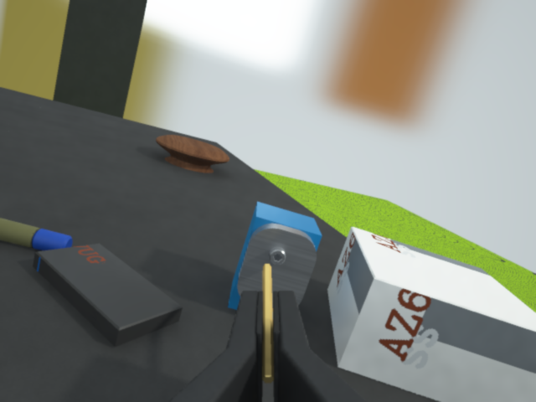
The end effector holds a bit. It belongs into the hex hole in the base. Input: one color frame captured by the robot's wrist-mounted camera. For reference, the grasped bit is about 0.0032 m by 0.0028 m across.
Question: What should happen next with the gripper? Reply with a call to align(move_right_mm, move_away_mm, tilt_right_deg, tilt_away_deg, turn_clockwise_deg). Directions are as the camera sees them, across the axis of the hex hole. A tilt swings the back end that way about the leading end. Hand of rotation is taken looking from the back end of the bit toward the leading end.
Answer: align(4.5, 3.8, 1, -12, 17)
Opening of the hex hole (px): [277, 257]
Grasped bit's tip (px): [267, 266]
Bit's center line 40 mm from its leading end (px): [267, 349]
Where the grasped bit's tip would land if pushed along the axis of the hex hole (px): [266, 249]
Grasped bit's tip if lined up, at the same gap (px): [279, 275]
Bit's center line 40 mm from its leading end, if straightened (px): [267, 325]
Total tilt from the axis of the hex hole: 12°
